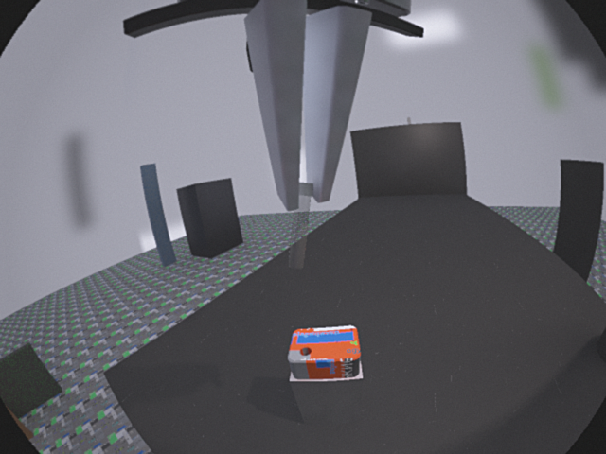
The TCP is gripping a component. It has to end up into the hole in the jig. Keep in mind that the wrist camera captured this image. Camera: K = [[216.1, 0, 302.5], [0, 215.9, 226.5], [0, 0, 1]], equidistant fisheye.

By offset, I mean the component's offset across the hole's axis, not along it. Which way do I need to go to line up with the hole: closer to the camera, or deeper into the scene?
Deeper into the scene.
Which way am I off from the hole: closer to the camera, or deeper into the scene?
Closer to the camera.
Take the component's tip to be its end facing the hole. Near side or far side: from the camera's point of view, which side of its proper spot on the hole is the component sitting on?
Near side
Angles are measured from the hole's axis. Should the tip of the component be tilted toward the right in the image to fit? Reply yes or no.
yes
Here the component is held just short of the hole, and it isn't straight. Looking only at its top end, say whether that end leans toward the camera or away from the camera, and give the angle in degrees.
Away from the camera, 3°
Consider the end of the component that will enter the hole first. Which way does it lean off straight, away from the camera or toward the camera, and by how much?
Toward the camera, 3°
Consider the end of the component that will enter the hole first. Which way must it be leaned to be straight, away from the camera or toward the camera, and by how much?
Away from the camera, 3°
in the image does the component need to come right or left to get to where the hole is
left
